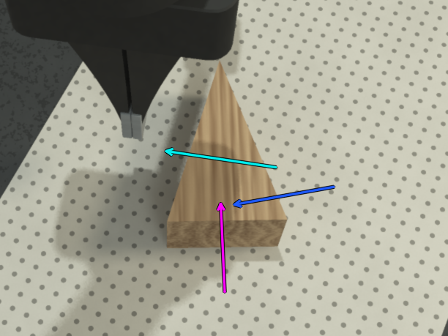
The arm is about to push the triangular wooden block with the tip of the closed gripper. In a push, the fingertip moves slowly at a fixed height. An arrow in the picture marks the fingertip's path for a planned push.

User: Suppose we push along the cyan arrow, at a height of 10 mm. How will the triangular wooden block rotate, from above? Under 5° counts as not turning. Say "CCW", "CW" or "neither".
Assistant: CCW

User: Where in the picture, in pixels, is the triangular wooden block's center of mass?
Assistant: (222, 180)

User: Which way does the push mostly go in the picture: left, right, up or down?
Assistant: left
